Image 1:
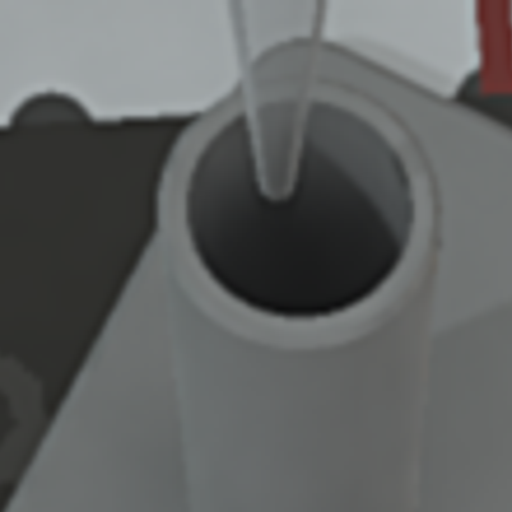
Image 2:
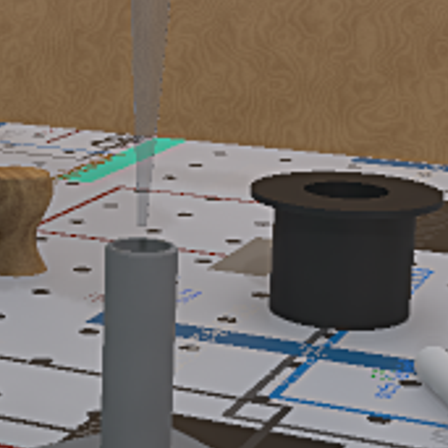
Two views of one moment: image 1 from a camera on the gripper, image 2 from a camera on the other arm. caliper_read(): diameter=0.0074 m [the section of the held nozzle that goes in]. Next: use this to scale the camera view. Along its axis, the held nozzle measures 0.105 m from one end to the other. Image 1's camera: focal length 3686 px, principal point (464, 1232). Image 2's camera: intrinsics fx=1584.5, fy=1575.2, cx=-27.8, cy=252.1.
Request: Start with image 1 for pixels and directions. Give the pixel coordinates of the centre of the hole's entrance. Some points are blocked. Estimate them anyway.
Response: (299, 208)

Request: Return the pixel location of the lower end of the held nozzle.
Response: (276, 183)

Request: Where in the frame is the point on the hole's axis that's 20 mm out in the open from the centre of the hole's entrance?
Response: (297, 16)

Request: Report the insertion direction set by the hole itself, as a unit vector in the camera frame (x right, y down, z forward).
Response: [-0.04, 0.11, 0.99]

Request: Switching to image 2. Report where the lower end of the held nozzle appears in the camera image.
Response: (142, 224)

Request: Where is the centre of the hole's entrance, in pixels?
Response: (141, 245)

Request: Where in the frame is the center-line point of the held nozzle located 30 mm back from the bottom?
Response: (148, 53)

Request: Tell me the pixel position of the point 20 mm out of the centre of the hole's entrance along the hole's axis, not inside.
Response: (145, 133)

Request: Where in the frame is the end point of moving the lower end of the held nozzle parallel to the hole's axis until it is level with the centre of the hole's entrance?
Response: (141, 247)

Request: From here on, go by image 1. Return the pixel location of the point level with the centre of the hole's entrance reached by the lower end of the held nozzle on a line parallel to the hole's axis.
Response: (277, 218)

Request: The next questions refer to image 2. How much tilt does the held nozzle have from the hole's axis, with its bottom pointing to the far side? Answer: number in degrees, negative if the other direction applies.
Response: -1

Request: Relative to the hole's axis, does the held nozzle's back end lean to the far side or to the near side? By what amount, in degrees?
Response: far side, 1°

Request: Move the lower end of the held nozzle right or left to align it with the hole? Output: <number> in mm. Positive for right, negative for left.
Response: 0

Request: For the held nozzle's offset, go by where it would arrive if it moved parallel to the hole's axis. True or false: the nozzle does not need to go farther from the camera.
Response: False

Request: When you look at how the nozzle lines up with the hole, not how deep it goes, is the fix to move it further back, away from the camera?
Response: Yes
